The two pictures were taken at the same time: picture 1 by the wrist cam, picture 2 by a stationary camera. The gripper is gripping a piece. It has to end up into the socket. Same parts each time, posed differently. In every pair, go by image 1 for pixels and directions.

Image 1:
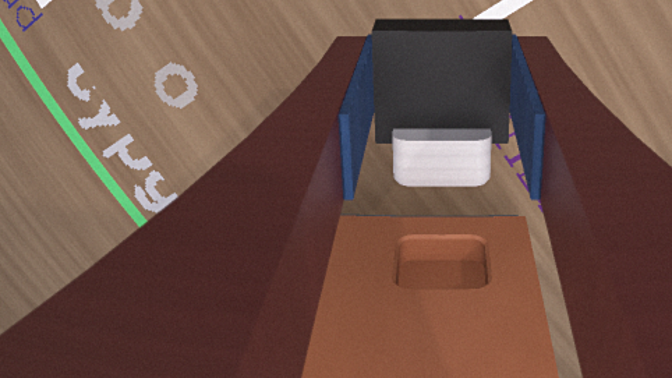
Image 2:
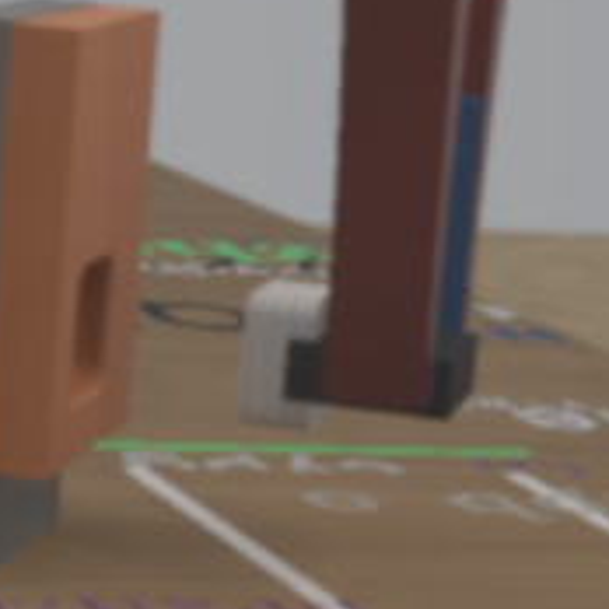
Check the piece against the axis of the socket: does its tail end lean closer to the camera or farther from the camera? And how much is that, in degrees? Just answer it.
0°

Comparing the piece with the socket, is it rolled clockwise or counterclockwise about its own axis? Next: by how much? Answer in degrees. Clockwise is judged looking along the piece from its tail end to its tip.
0°

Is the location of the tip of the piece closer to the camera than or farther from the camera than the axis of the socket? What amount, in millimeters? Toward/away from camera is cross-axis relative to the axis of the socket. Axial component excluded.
0 mm

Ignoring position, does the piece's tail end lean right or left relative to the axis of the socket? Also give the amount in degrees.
0°

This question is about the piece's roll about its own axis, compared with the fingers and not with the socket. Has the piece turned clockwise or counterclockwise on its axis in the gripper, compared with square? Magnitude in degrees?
0°

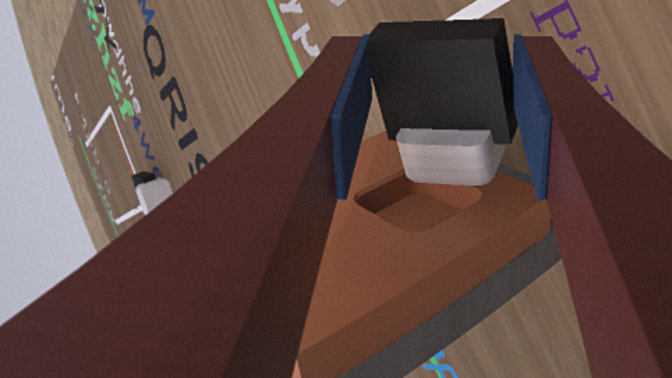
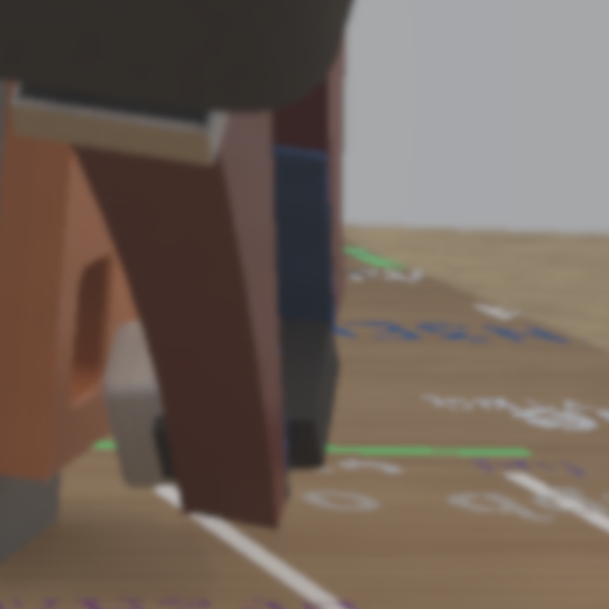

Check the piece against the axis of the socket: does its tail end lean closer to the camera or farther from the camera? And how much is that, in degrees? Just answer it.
Closer, 7°

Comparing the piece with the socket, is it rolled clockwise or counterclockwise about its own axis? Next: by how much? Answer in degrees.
Counterclockwise, 25°

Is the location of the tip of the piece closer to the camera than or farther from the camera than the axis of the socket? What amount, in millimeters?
Farther, 5 mm

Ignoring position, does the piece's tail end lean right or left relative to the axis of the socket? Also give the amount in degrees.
Left, 9°

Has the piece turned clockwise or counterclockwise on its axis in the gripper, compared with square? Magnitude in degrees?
Clockwise, 18°

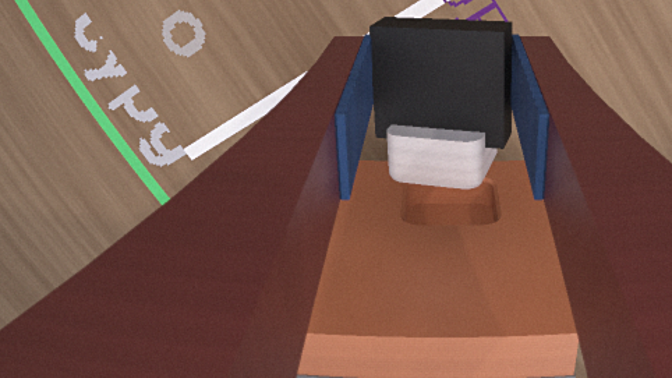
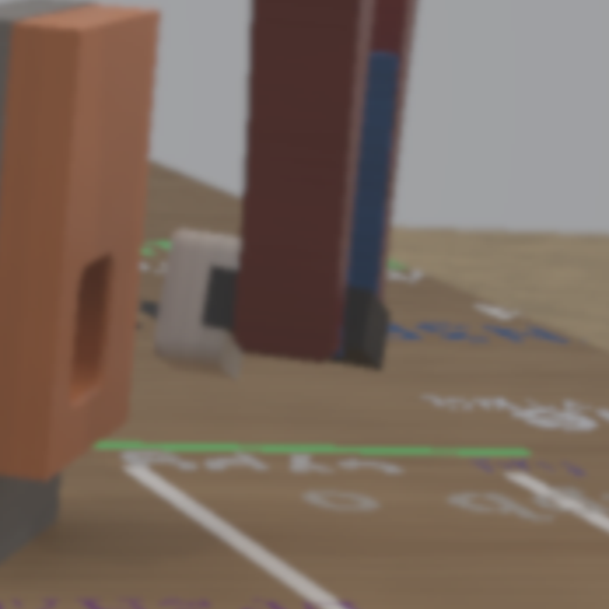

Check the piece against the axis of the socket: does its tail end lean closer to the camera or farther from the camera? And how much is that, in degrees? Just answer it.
Farther, 2°

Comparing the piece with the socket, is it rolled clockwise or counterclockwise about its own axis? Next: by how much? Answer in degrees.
Clockwise, 16°

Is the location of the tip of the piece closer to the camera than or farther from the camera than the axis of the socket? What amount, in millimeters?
Closer, 5 mm

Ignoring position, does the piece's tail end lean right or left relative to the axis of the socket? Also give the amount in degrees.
Left, 1°

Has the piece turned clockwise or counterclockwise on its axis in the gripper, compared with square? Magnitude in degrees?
Clockwise, 16°

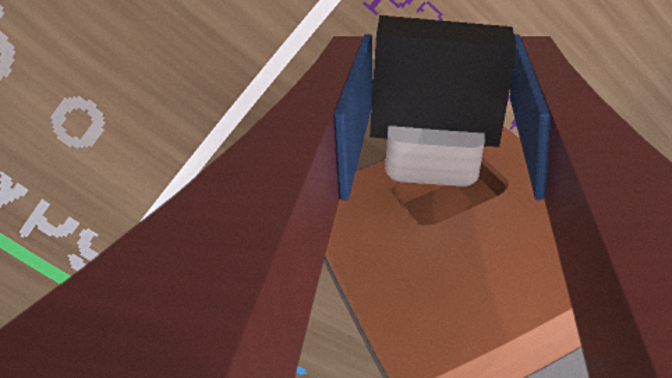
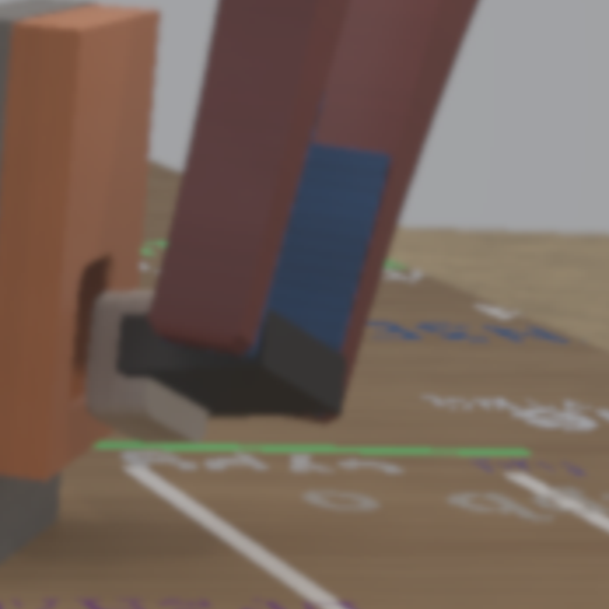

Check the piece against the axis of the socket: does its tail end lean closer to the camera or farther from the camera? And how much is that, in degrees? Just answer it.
Closer, 7°

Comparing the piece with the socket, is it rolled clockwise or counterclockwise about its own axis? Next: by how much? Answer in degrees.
Clockwise, 24°

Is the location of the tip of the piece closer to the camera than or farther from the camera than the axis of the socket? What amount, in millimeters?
Farther, 5 mm

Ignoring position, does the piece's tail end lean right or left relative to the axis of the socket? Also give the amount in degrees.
Right, 17°

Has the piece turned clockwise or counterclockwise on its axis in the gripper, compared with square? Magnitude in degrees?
Counterclockwise, 1°

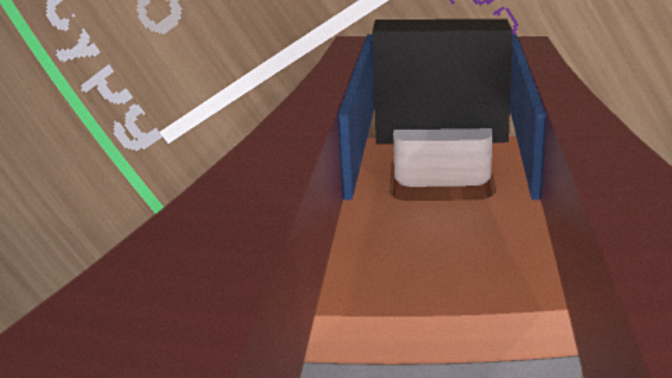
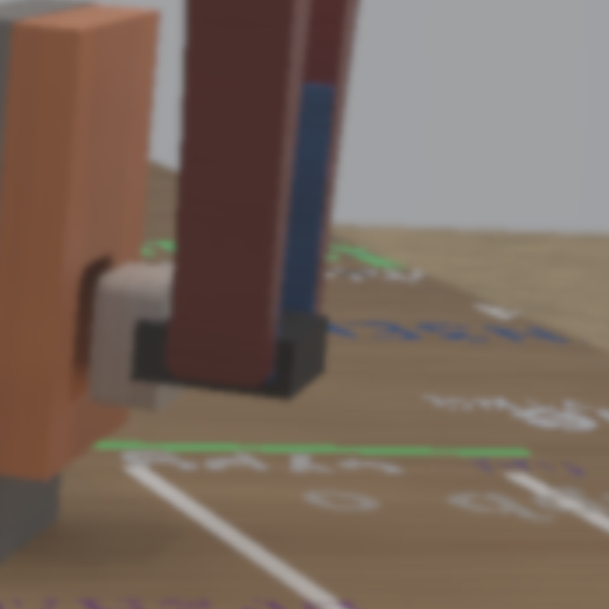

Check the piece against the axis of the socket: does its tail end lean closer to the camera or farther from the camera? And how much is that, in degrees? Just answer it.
0°

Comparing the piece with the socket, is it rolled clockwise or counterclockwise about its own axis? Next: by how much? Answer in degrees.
0°

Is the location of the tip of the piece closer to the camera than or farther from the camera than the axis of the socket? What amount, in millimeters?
0 mm

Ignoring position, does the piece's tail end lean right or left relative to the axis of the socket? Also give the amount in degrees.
0°

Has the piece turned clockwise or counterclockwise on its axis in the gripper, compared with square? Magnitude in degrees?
Counterclockwise, 2°

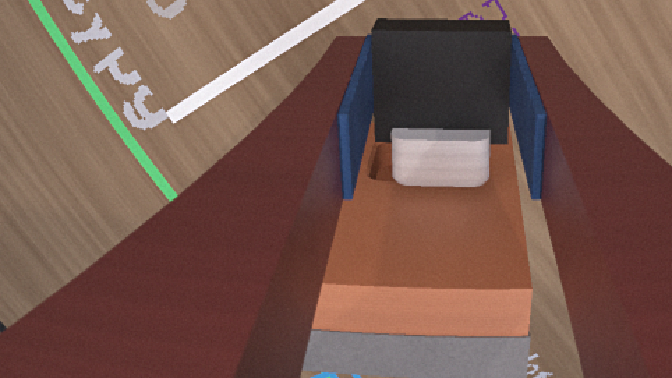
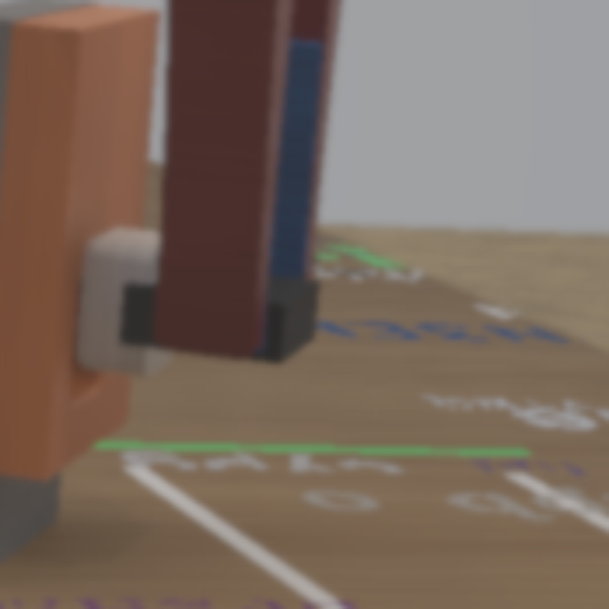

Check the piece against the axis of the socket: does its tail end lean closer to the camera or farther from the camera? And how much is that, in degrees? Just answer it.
0°

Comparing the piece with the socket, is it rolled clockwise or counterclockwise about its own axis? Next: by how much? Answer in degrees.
0°

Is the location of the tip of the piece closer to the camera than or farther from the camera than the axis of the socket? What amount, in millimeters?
Closer, 6 mm

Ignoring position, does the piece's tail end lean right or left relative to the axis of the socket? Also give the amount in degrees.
0°

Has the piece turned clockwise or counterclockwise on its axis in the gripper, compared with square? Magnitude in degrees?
Clockwise, 2°
